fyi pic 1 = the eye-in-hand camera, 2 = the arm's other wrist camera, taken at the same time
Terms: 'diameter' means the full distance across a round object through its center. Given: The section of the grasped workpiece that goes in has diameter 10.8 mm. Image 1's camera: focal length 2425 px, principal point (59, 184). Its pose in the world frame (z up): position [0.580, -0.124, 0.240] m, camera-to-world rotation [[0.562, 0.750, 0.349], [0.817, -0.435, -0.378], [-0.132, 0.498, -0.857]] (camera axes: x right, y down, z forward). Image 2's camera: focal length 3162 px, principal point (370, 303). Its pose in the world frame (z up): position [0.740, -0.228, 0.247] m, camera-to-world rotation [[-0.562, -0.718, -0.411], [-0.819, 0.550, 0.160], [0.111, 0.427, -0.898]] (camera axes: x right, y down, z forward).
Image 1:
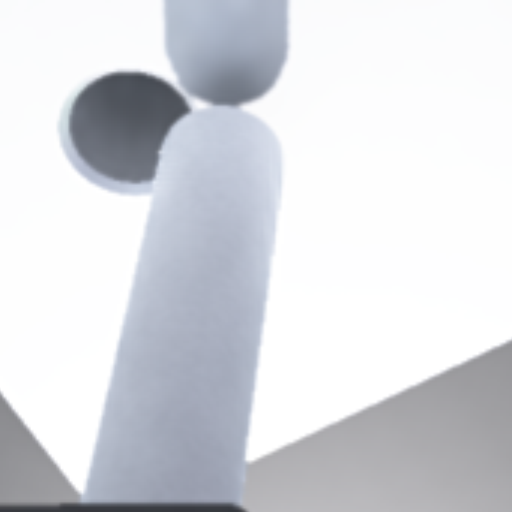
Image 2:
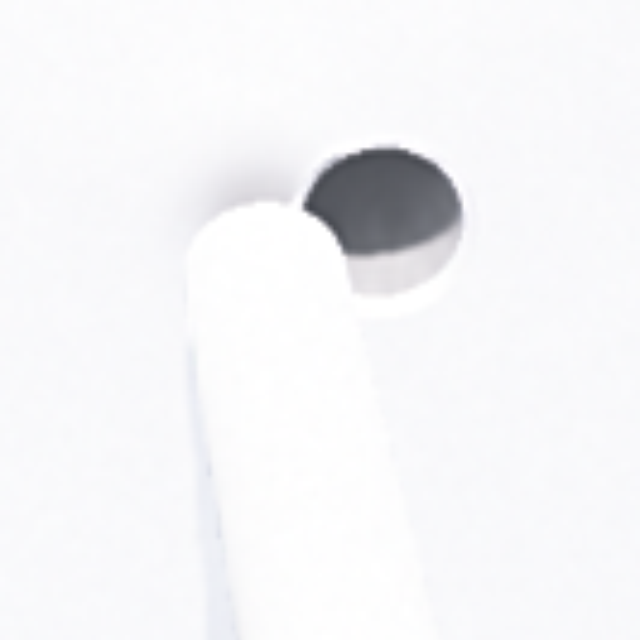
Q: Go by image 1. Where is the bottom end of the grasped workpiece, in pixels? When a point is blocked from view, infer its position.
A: (224, 157)
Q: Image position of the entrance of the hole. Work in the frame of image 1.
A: (130, 132)
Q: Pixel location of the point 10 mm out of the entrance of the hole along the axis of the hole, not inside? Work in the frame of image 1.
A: (118, 189)
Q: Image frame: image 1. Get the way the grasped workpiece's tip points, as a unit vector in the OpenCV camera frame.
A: [0.14, -0.46, 0.87]
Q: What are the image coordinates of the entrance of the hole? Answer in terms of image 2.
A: (382, 229)
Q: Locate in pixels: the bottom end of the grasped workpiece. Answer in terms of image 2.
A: (262, 271)
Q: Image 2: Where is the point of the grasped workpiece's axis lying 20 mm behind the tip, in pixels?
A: (292, 421)
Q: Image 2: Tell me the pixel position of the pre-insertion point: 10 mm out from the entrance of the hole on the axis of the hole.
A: (400, 291)
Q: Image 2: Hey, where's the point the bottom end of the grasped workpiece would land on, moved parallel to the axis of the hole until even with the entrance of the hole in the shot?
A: (256, 243)
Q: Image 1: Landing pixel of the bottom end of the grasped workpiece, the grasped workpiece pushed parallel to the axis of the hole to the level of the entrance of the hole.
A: (227, 132)
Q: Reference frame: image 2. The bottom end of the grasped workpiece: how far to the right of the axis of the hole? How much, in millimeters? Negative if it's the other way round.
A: -9
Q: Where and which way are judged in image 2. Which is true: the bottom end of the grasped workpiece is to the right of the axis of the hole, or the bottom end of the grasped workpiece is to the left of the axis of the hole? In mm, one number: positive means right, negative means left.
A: -9
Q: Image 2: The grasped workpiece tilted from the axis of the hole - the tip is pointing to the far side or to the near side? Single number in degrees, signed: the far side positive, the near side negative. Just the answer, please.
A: -2.3
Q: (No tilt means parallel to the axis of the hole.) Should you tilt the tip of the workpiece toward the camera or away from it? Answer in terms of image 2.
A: away
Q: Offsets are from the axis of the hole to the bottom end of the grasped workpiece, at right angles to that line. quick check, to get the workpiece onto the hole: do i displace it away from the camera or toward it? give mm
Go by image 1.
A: away from the camera, 2 mm
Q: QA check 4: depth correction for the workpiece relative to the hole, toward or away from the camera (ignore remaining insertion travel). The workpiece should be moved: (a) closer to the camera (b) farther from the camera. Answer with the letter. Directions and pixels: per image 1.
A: b
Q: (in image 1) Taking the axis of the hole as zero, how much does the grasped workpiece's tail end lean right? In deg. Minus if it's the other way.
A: -0.9
